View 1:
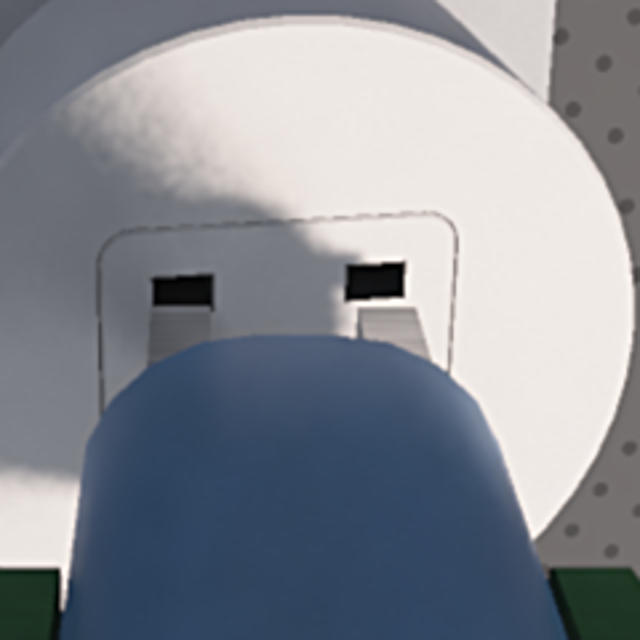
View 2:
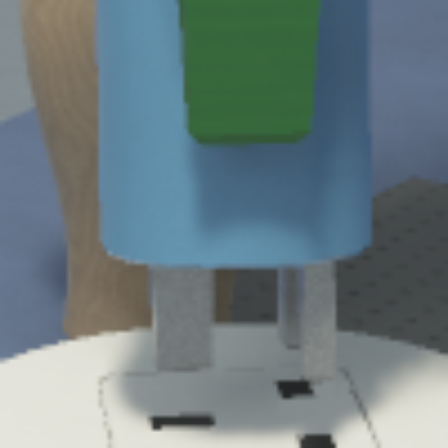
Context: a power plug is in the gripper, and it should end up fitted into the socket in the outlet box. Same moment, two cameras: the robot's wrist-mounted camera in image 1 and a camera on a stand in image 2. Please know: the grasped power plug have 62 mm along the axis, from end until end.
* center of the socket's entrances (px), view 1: [278, 362]
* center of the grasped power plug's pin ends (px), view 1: [281, 398]
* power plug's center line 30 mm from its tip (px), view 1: [300, 588]
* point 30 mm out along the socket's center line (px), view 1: [338, 530]
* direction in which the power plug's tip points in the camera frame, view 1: [0.00, -0.30, 0.95]
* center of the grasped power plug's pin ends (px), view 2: [237, 364]
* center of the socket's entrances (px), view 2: [237, 419]
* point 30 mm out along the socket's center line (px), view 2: [238, 209]
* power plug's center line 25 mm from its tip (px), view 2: [235, 183]
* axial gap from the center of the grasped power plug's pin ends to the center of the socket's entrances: 7.5 mm
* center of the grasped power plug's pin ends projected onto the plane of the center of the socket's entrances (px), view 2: [237, 416]
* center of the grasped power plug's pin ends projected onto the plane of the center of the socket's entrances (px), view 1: [268, 361]
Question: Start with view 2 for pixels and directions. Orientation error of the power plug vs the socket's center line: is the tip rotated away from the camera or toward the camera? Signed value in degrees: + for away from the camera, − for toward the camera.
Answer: -7.6
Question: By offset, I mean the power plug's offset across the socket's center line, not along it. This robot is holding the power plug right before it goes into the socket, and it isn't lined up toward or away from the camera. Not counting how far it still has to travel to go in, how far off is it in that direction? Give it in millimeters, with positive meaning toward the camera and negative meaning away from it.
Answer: -1.1 mm
